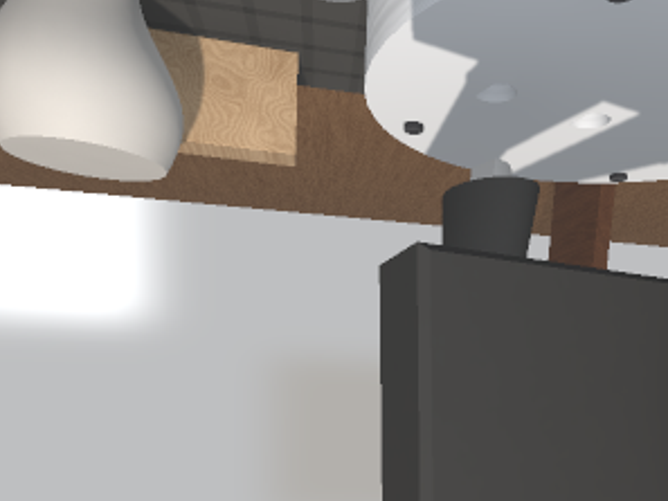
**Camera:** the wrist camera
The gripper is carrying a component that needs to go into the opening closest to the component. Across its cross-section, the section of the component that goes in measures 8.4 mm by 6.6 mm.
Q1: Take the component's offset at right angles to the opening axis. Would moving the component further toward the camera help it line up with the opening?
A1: Yes
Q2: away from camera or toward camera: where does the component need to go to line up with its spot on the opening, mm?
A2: toward camera, 1.6 mm
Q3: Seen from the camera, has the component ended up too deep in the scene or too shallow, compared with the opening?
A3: Too deep
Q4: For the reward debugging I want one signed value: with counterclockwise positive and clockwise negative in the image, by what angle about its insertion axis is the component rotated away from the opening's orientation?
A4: -10°
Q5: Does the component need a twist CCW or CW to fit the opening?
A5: It needs a 10° twist CCW.
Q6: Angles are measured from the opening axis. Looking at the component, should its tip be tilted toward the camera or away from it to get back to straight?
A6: toward
